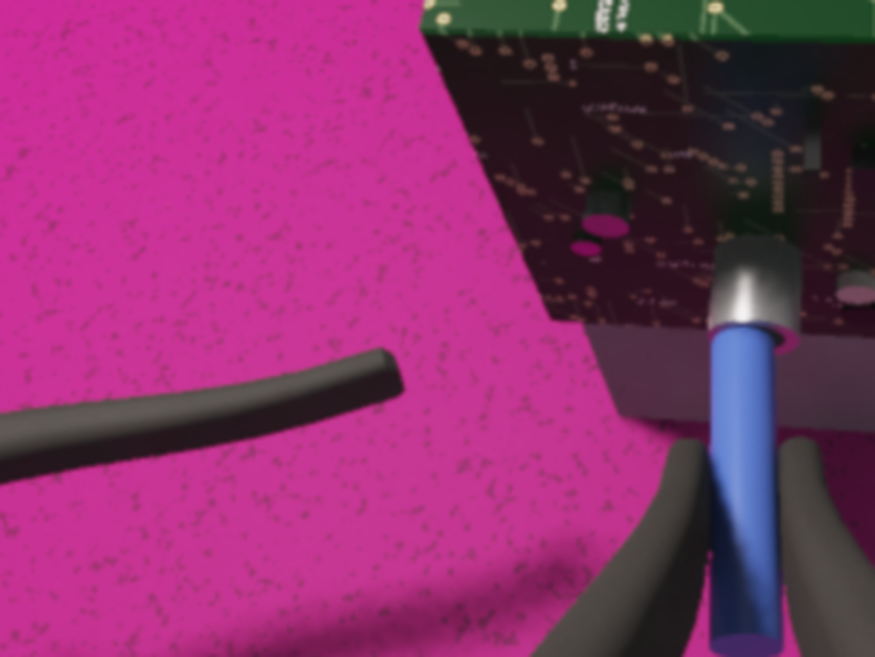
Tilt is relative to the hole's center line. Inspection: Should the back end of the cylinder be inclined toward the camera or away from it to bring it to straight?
The back end should be inclined 10.7° away from the camera.
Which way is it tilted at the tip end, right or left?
left
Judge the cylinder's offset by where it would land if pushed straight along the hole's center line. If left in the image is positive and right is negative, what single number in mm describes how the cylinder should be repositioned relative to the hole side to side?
-1.5 mm
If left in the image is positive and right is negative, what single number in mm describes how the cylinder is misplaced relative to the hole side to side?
+1.5 mm
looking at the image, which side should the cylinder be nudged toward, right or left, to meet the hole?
right
